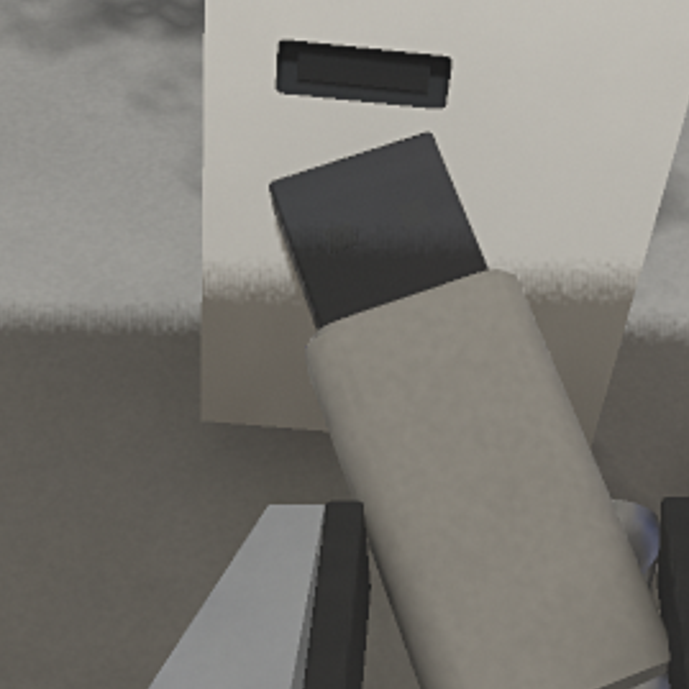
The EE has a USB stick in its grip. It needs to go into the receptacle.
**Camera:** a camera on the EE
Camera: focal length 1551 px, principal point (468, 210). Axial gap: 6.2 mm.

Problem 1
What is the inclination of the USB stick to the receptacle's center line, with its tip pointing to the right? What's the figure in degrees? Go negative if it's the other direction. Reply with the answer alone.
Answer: -24
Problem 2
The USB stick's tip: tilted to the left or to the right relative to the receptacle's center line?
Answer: Left
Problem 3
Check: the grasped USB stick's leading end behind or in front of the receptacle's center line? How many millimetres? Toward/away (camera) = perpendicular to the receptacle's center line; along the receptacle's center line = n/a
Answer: 3.6 mm behind
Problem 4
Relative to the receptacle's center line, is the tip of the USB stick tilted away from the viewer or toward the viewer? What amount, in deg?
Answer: 20° toward
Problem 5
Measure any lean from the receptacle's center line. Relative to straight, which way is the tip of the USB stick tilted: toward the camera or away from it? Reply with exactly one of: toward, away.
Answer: toward
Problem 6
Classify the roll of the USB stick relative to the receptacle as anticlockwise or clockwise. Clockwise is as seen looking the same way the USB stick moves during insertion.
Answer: Anticlockwise
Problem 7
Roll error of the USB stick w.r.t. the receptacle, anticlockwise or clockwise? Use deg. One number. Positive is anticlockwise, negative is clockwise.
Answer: 9
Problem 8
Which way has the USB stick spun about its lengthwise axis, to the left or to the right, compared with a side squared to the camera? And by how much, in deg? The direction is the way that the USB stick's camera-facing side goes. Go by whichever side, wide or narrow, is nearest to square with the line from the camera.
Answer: 8° right
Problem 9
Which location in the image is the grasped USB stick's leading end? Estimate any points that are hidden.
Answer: (351, 168)
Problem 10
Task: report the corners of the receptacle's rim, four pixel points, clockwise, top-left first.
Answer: (277, 38), (453, 56), (445, 110), (275, 93)
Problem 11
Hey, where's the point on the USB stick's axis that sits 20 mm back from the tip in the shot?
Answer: (450, 426)
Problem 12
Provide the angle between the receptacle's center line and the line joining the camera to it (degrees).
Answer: 38
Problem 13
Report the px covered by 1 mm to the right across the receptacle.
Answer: 14.0
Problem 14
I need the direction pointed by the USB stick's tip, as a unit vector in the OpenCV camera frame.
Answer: [-0.36, -0.85, 0.38]
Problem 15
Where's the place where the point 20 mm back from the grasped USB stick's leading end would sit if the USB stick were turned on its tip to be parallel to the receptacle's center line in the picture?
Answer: (330, 385)
